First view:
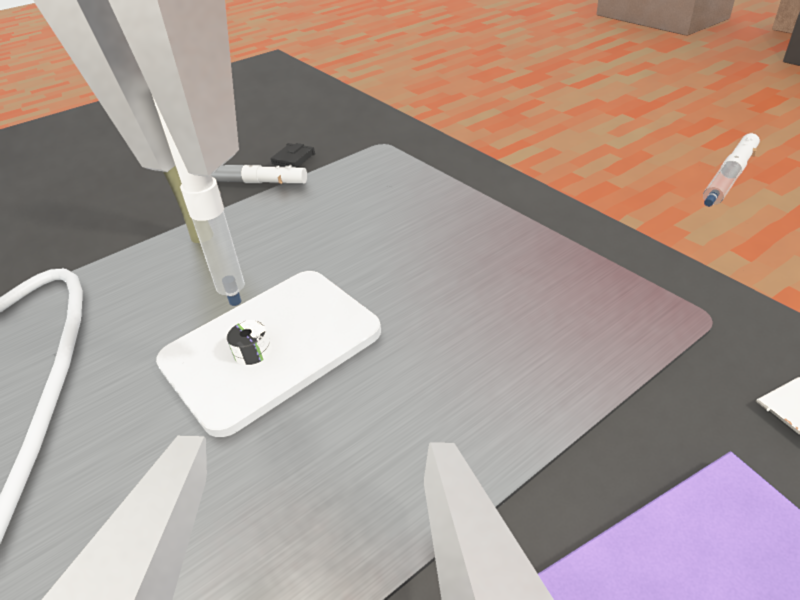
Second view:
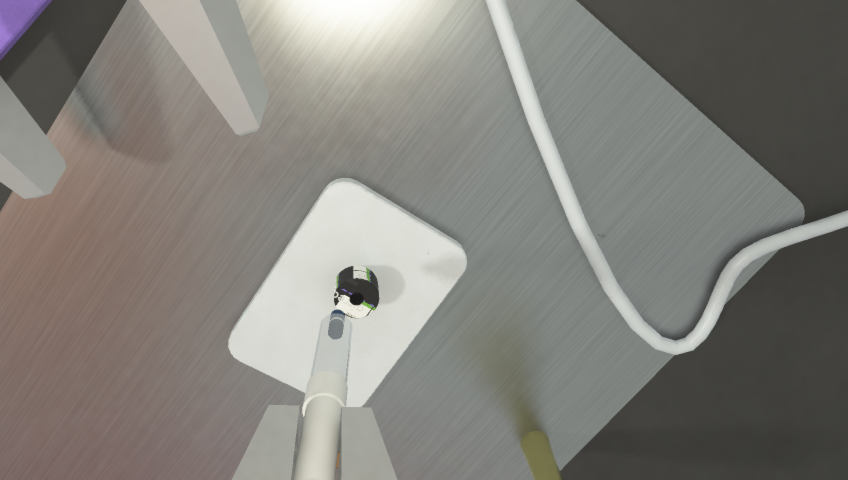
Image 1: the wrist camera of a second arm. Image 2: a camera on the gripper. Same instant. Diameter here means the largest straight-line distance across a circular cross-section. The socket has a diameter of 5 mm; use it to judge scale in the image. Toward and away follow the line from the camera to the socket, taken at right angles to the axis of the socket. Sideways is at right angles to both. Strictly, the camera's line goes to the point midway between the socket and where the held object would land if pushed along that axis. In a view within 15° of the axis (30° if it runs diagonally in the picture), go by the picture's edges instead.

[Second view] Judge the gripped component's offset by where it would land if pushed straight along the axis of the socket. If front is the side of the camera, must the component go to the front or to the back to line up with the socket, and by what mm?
To the back, 6.2 mm.
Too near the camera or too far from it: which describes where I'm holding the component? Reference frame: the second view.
Too near the camera.
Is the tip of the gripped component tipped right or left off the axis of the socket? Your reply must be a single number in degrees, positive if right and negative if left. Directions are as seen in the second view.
3
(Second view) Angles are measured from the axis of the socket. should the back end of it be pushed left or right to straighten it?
right
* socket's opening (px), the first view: (245, 332)
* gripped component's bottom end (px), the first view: (235, 302)
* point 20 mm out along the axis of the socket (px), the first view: (231, 293)
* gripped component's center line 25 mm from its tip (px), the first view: (217, 245)
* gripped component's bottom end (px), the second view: (337, 315)
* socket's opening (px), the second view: (356, 299)
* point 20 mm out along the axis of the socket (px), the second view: (357, 328)
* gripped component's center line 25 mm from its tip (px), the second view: (331, 359)
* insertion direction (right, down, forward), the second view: [-0.10, -0.39, 0.92]
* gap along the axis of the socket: 22.4 mm
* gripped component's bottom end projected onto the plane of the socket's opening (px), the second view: (338, 282)
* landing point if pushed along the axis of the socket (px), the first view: (251, 346)
